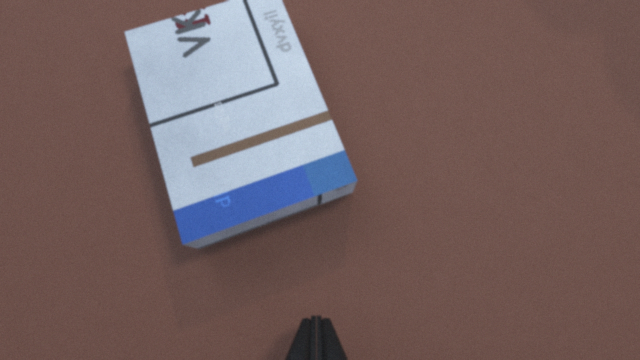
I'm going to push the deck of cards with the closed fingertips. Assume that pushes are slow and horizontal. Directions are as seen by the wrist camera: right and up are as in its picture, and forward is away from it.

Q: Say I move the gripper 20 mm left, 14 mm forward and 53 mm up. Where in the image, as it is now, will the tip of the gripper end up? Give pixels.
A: [259, 169]

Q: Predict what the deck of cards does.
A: It slides along with almost no turn.
